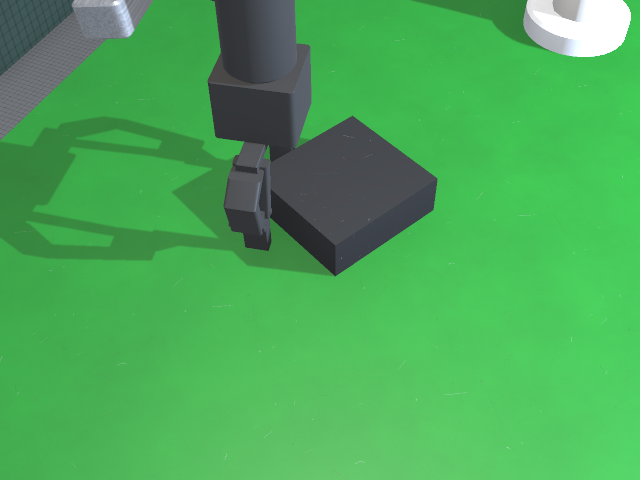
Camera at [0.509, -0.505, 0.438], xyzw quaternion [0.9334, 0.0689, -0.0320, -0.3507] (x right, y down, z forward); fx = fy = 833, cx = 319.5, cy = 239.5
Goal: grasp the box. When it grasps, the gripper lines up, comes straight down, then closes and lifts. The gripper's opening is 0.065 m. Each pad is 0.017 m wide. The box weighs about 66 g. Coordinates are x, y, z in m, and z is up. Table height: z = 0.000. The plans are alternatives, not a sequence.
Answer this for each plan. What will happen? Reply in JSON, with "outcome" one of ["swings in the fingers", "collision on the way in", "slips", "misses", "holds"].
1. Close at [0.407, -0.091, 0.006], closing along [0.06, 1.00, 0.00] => {"outcome": "slips"}
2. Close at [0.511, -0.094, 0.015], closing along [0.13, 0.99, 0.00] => {"outcome": "slips"}
